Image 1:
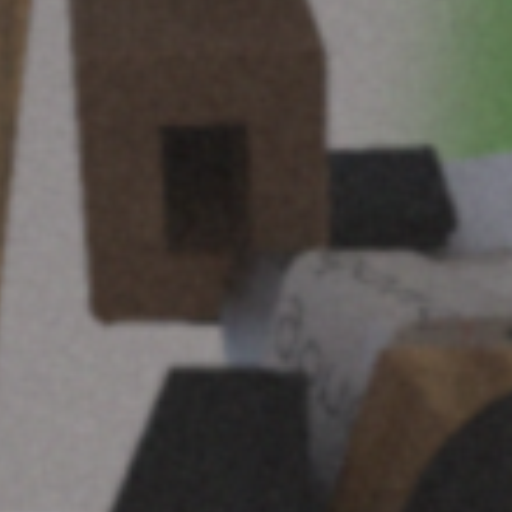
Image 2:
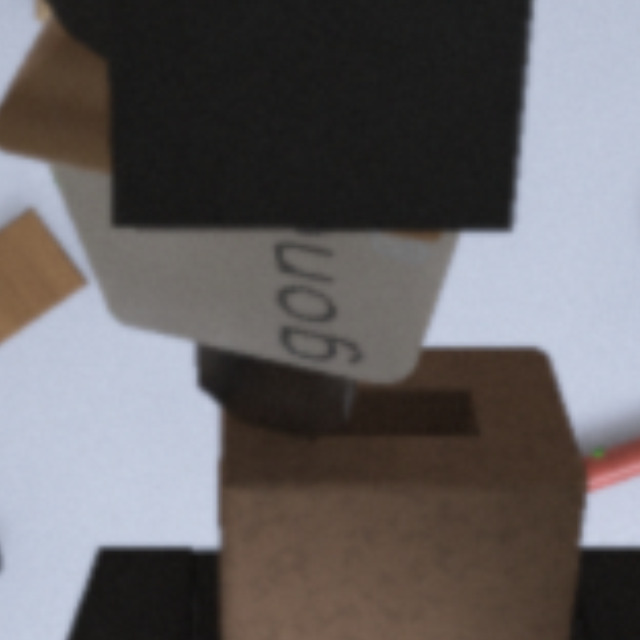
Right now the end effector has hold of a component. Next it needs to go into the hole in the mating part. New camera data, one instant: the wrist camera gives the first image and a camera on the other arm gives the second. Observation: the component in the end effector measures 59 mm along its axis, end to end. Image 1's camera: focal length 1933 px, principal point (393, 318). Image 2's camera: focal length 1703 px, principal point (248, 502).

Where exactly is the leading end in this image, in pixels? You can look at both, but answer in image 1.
(240, 278)
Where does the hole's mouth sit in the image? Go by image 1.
(206, 190)
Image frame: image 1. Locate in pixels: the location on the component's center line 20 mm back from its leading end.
(364, 395)
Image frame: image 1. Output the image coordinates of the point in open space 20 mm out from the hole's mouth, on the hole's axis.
(229, 314)
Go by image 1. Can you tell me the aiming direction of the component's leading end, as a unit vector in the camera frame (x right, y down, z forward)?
[-0.54, -0.47, 0.70]
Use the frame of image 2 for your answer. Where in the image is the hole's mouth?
(394, 409)
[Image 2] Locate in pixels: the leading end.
(283, 416)
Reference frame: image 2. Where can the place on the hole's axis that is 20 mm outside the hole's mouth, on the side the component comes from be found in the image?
(408, 146)
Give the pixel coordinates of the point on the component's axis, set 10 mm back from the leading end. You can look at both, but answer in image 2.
(282, 324)
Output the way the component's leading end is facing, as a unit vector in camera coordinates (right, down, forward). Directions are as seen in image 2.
[0.03, 0.56, 0.83]
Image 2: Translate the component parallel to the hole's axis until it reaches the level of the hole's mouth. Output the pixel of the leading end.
(283, 427)
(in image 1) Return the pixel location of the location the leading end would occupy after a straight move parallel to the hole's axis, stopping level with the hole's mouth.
(239, 272)
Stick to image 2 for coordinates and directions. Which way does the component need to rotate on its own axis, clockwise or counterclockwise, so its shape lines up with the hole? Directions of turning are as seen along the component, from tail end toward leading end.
Counterclockwise
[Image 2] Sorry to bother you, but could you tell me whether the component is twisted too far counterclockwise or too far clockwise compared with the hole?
Clockwise
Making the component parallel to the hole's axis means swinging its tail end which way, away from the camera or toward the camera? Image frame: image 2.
Away
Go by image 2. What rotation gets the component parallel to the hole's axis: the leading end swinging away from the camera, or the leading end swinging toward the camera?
Toward
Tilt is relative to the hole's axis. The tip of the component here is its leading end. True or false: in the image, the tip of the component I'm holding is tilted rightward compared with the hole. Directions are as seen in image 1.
False
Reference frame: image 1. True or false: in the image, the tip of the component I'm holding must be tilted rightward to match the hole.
True
